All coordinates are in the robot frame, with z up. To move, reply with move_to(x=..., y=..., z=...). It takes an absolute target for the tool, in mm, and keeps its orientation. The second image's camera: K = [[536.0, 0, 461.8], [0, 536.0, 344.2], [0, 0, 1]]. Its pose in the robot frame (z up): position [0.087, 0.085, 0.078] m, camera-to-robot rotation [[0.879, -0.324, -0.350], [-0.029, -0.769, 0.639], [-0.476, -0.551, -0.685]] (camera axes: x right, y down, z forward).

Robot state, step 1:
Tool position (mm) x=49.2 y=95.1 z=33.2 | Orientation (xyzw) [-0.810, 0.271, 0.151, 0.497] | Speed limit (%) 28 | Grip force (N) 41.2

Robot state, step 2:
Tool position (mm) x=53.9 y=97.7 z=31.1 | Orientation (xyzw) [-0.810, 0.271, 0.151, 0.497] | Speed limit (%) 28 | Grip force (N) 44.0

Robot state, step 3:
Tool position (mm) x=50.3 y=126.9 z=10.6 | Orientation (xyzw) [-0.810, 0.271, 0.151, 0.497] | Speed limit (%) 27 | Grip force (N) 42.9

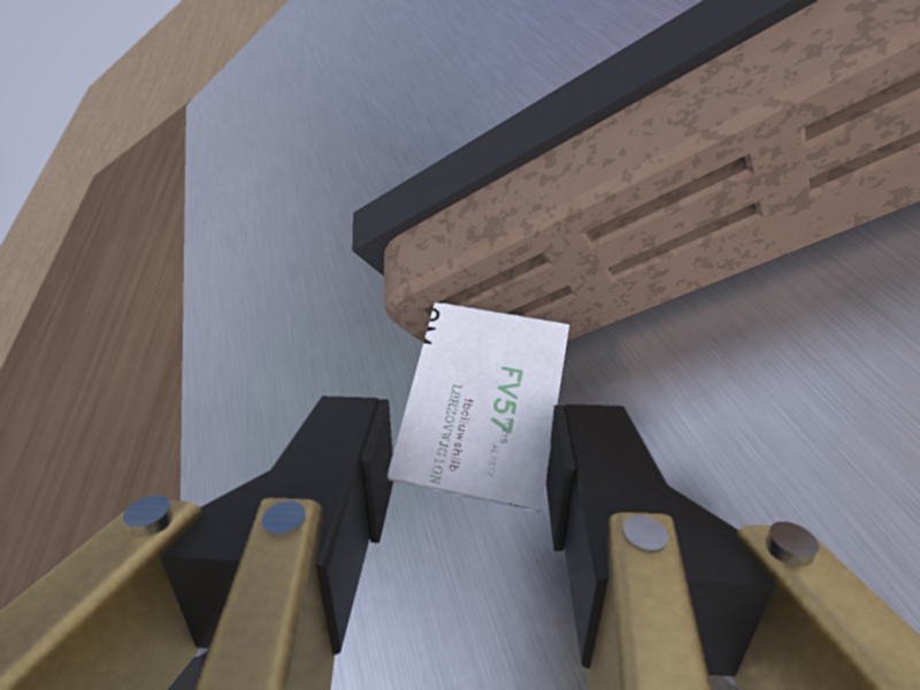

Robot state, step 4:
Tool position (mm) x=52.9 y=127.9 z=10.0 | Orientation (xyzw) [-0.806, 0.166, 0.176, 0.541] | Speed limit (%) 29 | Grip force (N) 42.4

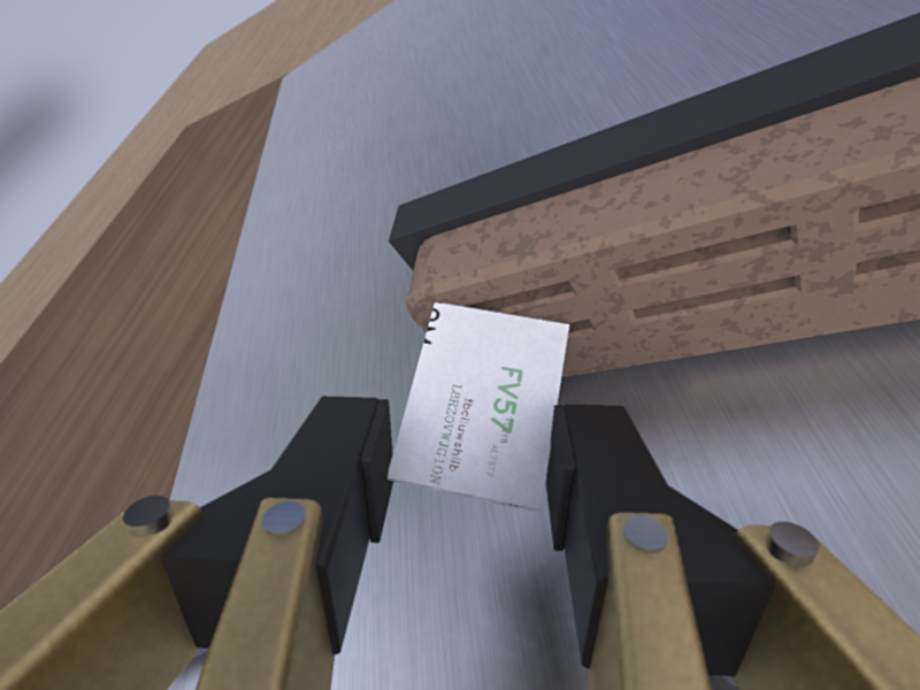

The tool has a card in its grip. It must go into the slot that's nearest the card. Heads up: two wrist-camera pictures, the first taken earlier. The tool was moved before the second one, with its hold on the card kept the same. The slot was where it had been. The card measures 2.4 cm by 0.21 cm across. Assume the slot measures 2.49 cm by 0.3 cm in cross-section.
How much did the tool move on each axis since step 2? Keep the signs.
x=-1.0 y=30.2 z=-21.1
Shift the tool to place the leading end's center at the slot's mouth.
move_to(x=53.5, y=130.4, z=9.6)
